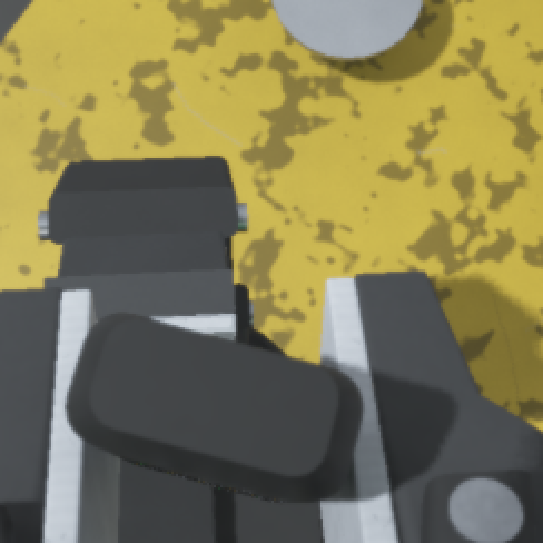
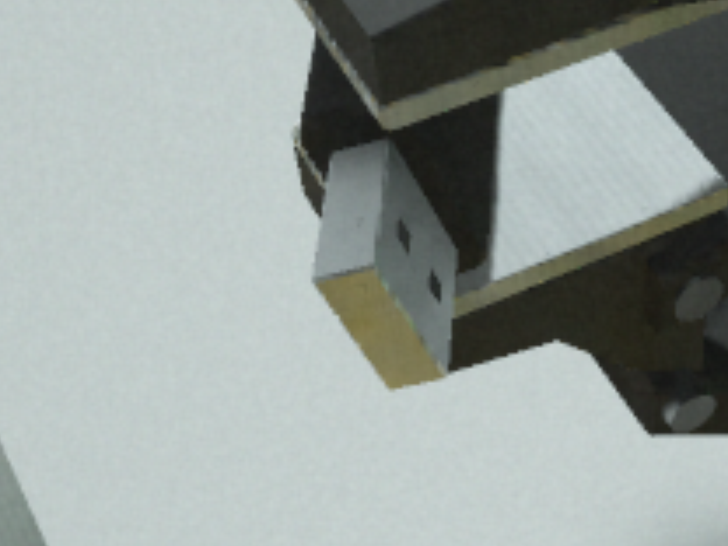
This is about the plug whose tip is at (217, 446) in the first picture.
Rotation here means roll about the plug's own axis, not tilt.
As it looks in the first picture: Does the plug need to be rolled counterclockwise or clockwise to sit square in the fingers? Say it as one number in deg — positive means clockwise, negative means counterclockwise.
-18.2

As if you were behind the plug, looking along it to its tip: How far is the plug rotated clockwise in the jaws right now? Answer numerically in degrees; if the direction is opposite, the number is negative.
18.2
